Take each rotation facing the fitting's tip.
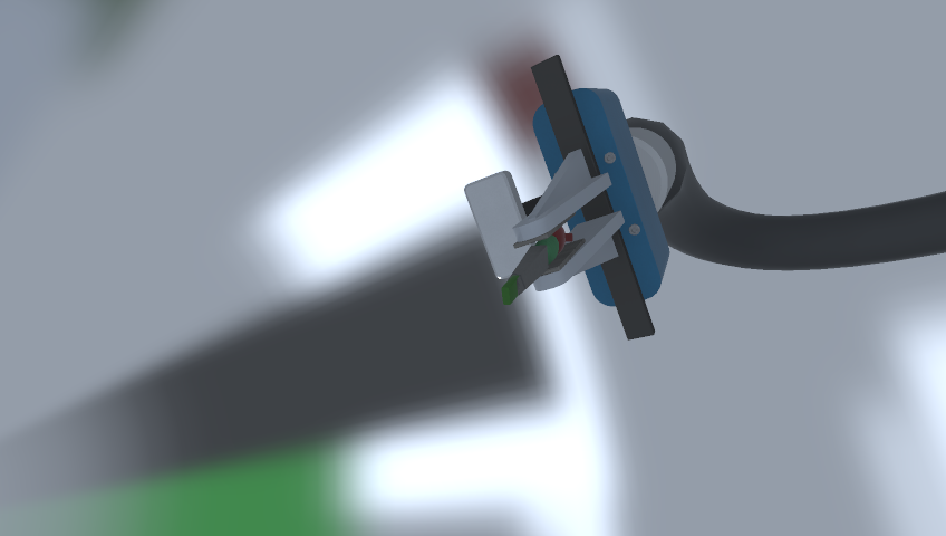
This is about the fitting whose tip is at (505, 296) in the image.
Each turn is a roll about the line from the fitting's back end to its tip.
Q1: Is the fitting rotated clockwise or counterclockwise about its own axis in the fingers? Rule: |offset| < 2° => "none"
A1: clockwise
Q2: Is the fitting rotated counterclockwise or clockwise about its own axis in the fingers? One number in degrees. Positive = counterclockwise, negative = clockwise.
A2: -17
